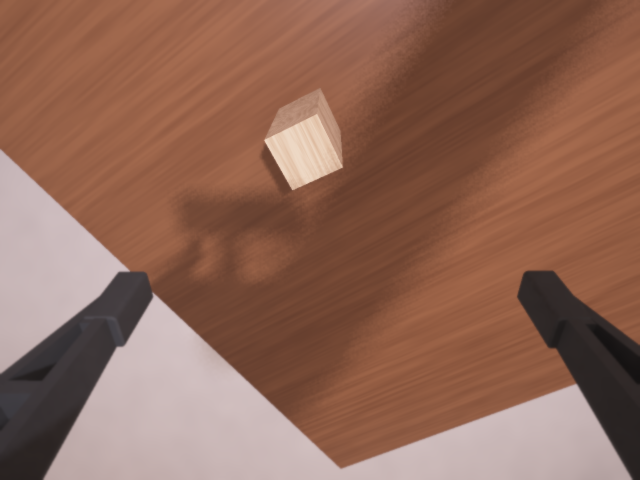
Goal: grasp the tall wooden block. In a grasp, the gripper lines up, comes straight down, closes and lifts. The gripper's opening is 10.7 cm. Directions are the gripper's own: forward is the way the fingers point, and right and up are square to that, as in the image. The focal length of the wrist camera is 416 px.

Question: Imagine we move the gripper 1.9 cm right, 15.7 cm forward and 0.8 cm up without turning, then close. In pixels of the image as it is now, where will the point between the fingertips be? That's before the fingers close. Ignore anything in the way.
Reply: (364, 119)

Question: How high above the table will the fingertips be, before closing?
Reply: 4.4 cm

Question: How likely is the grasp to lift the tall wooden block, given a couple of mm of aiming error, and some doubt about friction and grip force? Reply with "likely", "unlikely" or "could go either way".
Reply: unlikely
